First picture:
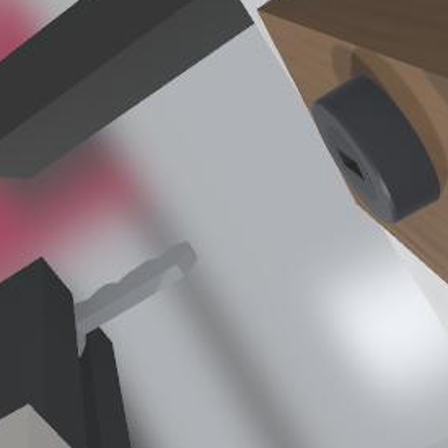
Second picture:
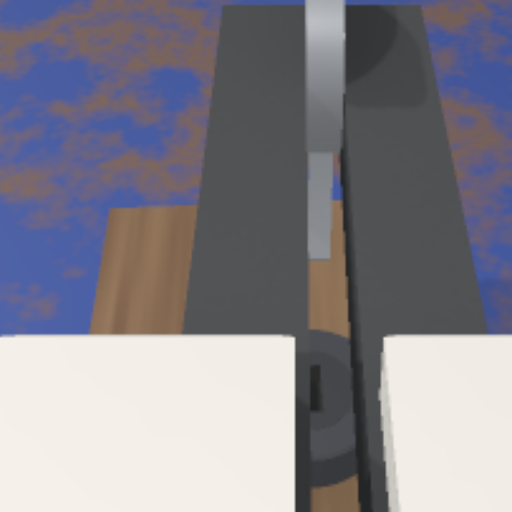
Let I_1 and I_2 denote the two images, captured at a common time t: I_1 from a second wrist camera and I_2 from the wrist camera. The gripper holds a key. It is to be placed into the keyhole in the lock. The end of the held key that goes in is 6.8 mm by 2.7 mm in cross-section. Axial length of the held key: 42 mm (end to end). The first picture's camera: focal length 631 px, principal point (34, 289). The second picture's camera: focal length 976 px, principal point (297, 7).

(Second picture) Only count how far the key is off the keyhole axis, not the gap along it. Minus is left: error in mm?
0.9 mm

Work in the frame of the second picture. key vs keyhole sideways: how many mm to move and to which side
0.9 mm, left
